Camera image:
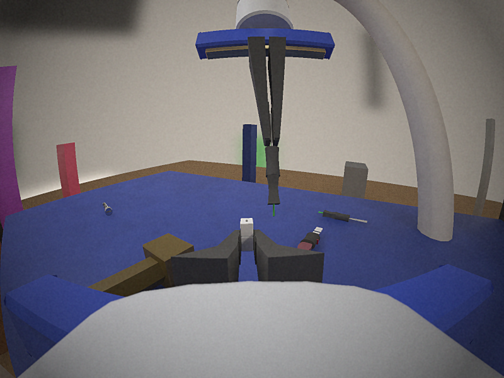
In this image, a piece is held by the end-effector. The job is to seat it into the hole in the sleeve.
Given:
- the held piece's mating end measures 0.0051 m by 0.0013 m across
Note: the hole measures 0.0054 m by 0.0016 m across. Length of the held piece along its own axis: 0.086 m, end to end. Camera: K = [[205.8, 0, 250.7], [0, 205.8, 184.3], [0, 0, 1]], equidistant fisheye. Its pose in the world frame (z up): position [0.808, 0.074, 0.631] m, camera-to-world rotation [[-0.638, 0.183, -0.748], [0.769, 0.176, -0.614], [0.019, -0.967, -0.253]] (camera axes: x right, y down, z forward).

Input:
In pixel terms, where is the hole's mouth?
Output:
(246, 220)
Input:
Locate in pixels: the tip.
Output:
(273, 216)
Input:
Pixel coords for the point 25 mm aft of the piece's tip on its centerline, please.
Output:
(273, 184)
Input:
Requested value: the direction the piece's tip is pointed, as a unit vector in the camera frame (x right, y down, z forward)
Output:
[0.01, 0.98, -0.19]
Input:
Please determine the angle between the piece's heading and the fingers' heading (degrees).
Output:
0
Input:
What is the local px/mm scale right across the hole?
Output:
1.3
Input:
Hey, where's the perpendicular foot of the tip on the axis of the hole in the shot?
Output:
(246, 216)
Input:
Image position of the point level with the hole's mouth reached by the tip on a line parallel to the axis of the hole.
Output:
(273, 219)
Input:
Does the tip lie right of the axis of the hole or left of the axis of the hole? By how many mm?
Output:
21 mm right
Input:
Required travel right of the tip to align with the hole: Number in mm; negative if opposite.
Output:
-21
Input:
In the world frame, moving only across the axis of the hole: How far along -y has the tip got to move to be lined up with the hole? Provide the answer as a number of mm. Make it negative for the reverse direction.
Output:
16
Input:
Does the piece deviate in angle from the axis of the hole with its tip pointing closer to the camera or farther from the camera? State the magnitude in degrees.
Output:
19 degrees closer
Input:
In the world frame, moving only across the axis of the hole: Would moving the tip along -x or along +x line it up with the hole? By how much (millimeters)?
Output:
13 mm +x
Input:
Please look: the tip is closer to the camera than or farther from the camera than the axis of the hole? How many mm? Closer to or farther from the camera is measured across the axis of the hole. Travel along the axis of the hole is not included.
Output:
Hard to tell from this view: probably between 5 mm closer and 6 mm farther. A closer look or another angle would help.
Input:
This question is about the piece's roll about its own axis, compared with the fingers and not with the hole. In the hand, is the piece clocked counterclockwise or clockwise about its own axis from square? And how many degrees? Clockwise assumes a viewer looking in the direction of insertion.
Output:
Can't tell exactly from this view: probably between 31 degrees clockwise and 39 degrees counterclockwise. A closer look or another angle would help.
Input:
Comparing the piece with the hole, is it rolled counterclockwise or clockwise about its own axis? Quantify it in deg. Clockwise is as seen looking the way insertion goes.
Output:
Can't tell exactly from this view: somewhere between 15 degrees clockwise and 55 degrees counterclockwise. A closer look or another angle would help.
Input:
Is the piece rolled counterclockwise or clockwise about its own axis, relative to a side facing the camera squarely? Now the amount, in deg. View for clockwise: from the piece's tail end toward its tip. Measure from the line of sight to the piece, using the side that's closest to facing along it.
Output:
Unclear from this view: probably between 28 degrees clockwise and 42 degrees counterclockwise. I'd look again from closer, or from another side.
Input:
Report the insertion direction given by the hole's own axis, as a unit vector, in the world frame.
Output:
[0.07, 0.10, -0.99]
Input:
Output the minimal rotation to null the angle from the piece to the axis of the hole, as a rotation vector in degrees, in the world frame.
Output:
[-12, 15, 1]
